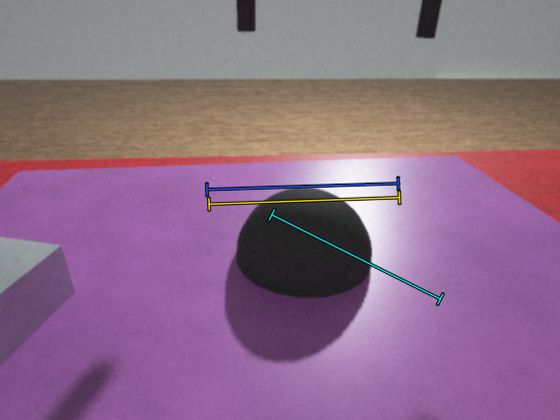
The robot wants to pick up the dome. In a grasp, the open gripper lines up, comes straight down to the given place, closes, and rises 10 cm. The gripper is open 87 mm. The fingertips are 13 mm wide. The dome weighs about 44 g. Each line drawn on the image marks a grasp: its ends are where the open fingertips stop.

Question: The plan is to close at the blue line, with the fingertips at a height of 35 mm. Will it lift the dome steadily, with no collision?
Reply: No.
